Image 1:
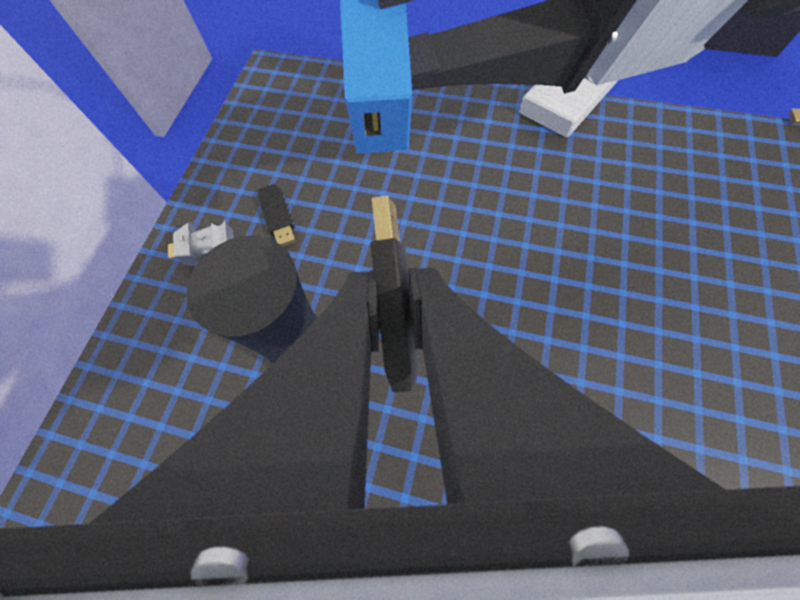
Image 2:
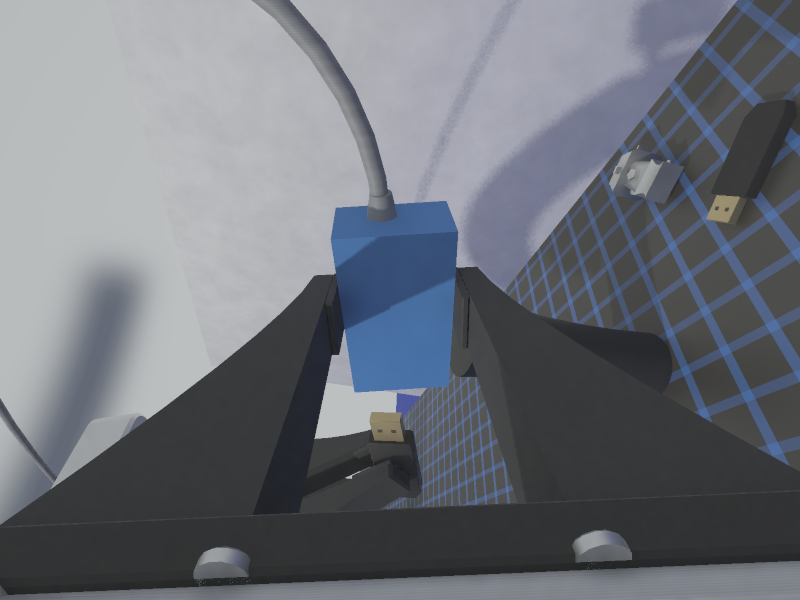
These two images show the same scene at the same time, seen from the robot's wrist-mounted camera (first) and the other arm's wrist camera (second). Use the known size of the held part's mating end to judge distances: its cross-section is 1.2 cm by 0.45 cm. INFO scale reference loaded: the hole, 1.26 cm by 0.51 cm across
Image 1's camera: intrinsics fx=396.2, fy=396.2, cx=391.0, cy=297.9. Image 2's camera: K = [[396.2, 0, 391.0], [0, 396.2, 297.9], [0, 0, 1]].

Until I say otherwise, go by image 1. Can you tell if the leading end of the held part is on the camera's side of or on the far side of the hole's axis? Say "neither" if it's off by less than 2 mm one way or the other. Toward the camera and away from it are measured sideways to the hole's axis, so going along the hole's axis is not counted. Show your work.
Image 1: leading end at (384, 201), hole at (372, 124)
Image 2: leading end at (385, 416), hole at (391, 365)
Let g be the gap along the axis, d the offset away from image 1's camera, and s the offset to the right in image 1
s ≈ 2.0 mm
In image 1 it looks 19.9 mm out along the axis: 0.86 g + 0.51 d = 19.9
In image 2 it looks -3.6 mm across the axis (right is positive): 1.0 d + 0.02 s = -3.6
Solving: g = 25.3 mm, d = -3.6 mm
Answer: Camera's side
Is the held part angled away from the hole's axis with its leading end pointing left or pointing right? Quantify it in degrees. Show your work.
Leading end at (384, 201)
50 mm back along its center line: (404, 378)
If it were straight, that would be at (394, 381)
The difference has a component of 9.7 px right
At about 3.65 px/mm, that's 9.7 / 3.65 = 2.7 mm
Its back end leans asin(2.7 / 50) = 3° that way, so its leading end points left
Answer: Left, 3°
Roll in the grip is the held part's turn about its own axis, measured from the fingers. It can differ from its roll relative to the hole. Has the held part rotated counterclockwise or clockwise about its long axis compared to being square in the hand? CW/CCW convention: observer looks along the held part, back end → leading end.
Counterclockwise
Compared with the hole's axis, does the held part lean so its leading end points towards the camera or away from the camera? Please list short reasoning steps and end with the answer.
If it were straight, the held part would be seen about 70° from end-on
It's seen about 75° from end-on
Its back end leans 75 - 70 = 5° away from the camera, so its leading end points towards the camera
Answer: Towards
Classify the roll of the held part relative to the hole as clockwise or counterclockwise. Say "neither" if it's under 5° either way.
Counterclockwise
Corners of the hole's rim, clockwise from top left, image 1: (362, 113), (380, 112), (381, 135), (365, 136)
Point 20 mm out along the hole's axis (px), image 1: (376, 189)
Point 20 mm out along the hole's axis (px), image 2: (394, 402)
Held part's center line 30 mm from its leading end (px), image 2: (396, 463)
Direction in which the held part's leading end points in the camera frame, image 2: [-0.14, -0.82, -0.56]
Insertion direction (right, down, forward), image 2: [-0.05, -0.80, -0.60]
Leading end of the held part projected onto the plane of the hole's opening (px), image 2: (381, 370)
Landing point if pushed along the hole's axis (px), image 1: (379, 117)
